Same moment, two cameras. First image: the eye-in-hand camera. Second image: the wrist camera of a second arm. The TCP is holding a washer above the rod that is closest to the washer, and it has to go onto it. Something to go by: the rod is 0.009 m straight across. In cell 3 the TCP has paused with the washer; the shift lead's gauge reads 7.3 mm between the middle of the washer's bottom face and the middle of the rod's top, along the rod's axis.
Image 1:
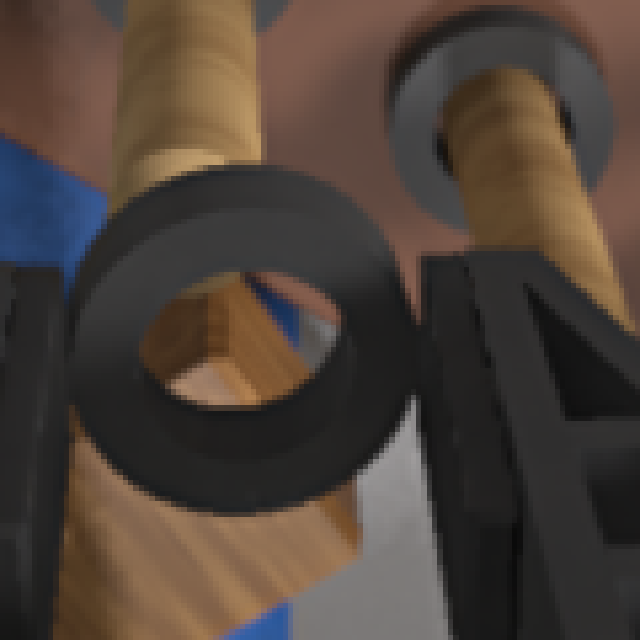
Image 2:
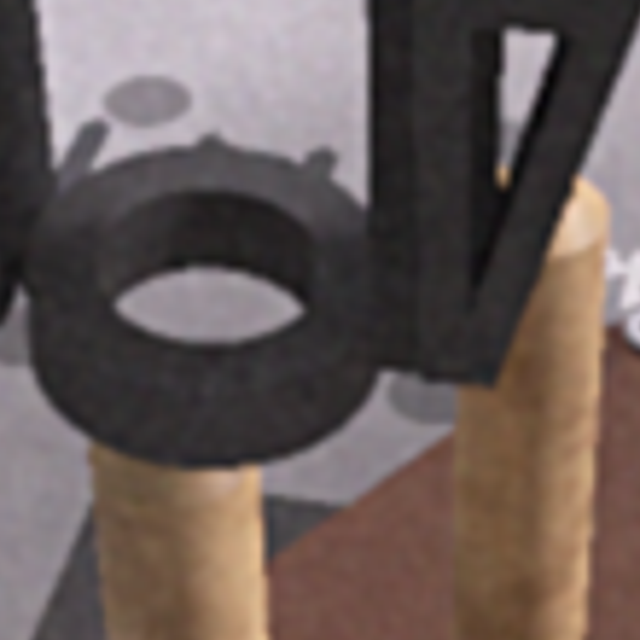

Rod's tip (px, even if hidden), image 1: [184, 236]
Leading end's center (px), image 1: [236, 315]
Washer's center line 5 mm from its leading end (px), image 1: [244, 361]
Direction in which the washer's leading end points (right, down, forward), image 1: [-0.08, -0.47, 0.88]
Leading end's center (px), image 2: [207, 345]
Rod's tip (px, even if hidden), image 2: [170, 426]
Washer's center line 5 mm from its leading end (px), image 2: [209, 272]
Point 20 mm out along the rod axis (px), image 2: [145, 116]
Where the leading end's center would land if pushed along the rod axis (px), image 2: [214, 451]
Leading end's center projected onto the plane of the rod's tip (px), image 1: [234, 259]

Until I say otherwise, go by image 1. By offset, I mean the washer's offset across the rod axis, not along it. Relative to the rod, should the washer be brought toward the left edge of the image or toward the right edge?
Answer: It should be brought toward the left edge.

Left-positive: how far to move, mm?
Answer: 2.8 mm

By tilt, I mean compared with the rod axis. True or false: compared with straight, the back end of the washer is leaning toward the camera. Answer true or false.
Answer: false

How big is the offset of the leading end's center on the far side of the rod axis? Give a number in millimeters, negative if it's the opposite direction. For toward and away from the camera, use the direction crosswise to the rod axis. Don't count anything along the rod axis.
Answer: 1.4

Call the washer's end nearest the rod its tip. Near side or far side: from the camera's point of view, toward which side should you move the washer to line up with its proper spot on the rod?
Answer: Near side

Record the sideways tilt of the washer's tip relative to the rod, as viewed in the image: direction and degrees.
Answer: Left, 5°

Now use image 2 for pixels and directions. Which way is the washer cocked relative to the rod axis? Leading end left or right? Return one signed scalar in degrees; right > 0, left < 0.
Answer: -3

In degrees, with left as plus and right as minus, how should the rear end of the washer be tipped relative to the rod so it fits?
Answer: +3°
